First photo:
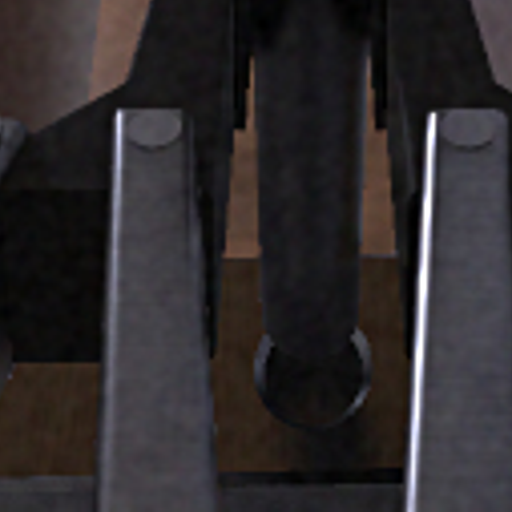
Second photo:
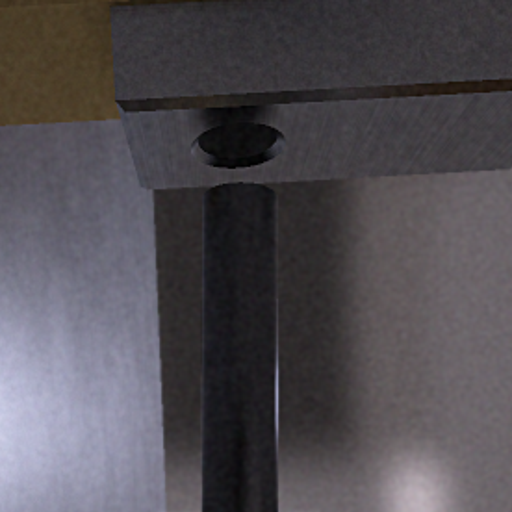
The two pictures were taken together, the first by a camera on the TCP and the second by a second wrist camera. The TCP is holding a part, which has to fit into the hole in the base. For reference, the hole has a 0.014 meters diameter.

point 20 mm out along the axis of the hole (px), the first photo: [304, 283]
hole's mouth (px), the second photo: [238, 147]
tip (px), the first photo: [310, 309]
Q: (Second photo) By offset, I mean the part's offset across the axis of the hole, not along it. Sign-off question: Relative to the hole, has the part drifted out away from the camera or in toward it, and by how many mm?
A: Out away from the camera, 4 mm
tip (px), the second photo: [239, 199]
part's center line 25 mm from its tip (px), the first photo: [310, 203]
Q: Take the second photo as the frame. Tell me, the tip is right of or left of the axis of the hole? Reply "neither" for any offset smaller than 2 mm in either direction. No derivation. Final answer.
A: neither
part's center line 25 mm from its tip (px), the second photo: [239, 337]
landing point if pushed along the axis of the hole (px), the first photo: [313, 340]
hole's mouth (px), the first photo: [313, 366]
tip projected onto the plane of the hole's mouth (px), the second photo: [237, 156]
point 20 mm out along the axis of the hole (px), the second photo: [244, 261]
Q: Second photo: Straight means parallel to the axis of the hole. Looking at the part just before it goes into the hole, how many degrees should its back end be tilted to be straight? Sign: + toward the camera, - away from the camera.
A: -1.7°
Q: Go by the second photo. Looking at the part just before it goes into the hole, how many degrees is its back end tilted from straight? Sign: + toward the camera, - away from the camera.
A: +1.7°
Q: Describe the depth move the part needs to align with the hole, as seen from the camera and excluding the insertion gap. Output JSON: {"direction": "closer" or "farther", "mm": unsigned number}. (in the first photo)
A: {"direction": "closer", "mm": 4}
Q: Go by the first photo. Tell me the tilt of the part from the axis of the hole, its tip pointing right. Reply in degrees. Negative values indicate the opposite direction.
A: -3.2
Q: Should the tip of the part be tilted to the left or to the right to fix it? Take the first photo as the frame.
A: The tip should be tilted to the right.
